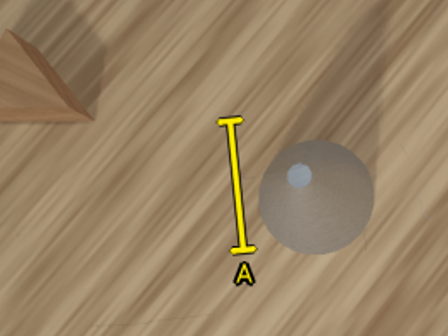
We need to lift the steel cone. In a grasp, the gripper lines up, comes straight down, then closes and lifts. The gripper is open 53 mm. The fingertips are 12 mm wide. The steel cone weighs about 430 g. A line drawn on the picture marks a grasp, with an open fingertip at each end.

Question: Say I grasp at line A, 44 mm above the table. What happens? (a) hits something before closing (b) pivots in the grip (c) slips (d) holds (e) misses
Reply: e
